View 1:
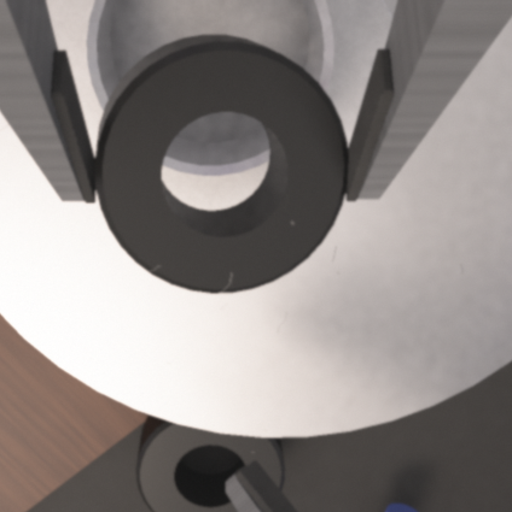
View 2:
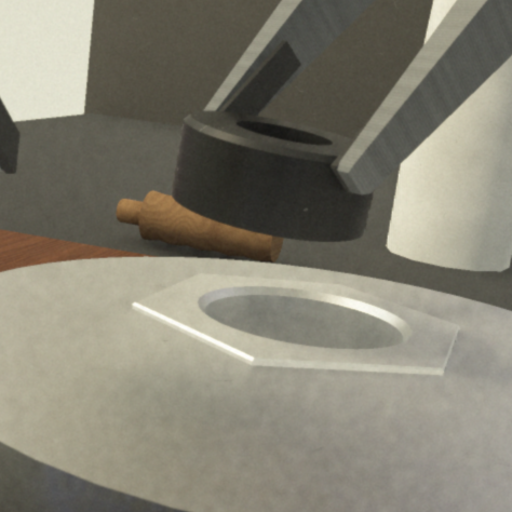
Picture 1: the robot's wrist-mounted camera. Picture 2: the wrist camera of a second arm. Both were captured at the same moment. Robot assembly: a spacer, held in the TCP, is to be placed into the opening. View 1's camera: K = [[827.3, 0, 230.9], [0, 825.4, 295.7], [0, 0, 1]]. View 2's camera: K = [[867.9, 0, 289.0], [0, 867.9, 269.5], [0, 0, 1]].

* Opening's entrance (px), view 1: (210, 54)
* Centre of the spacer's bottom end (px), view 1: (213, 154)
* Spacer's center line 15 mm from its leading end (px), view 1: (225, 175)
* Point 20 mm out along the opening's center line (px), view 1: (211, 65)
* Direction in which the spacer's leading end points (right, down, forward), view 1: [-0.13, -0.36, 0.92]
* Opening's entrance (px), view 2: (305, 314)
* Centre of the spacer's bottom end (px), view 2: (268, 210)
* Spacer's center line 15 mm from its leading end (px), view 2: (284, 135)
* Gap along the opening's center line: 22 mm
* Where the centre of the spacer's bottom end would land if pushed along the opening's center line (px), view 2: (253, 319)
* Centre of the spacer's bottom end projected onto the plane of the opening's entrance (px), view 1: (212, 131)
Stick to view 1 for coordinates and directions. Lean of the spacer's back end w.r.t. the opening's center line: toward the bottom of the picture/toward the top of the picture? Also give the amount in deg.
Down, 0.3°
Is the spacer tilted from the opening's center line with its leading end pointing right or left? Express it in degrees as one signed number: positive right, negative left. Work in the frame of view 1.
-6.2
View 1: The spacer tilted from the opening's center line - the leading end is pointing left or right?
Left
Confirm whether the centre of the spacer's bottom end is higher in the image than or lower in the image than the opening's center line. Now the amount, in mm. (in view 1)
Lower, 14 mm
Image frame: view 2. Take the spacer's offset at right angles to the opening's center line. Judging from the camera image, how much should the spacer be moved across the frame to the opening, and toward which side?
10 mm toward the right
